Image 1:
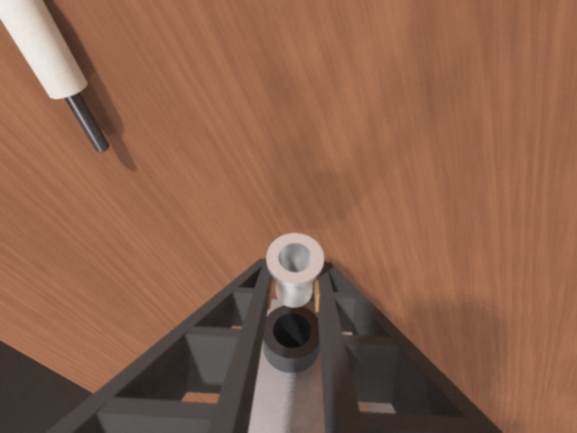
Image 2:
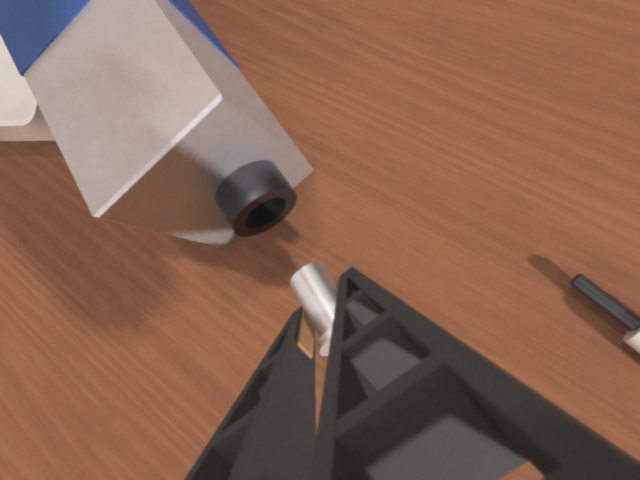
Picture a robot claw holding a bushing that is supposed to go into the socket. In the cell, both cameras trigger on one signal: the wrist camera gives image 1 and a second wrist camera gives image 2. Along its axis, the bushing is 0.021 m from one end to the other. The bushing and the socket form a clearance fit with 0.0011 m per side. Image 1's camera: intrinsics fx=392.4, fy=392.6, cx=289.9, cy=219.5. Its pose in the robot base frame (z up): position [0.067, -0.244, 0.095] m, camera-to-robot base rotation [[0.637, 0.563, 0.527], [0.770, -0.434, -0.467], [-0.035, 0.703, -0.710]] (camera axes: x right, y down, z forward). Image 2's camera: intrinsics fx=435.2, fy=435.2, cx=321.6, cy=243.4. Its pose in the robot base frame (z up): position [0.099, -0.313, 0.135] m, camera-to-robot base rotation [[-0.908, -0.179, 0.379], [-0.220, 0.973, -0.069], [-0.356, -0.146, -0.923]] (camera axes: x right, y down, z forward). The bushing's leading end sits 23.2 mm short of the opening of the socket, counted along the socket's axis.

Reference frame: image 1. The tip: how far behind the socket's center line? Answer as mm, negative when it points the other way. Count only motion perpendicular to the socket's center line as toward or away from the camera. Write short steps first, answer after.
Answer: Image 1: tip at (294, 290), socket at (292, 330)
Image 2: tip at (308, 275), socket at (265, 213)
Let g be the gap along the axis, d the offset away from image 1's camera, and s the offset to the right in image 1
s ≈ 0.0 mm
In image 1 it looks 12.5 mm out along the axis: 0.49 g + 0.87 d = 12.5
In image 2 it looks 21.2 mm out along the axis: 0.89 g + 0.43 d + 0.12 s = 21.2
Solving: g = 23.2 mm, d = 1.3 mm
=> 1.3
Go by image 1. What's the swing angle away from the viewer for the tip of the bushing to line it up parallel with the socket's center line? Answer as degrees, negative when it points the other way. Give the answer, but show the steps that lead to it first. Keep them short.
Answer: If it were straight, the bushing would be seen about 35° from end-on
It's seen about 25° from end-on
Its rear end leans 35 - 25 = 10° toward the viewer, so its tip points away from the viewer
=> -10
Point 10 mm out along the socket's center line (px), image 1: (292, 315)
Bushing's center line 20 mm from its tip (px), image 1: (295, 259)
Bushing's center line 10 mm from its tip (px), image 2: (325, 303)
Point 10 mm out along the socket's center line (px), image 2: (283, 239)
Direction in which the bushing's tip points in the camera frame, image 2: [-0.48, -0.73, 0.49]
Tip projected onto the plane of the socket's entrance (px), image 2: (267, 214)
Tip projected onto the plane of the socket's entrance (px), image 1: (292, 327)
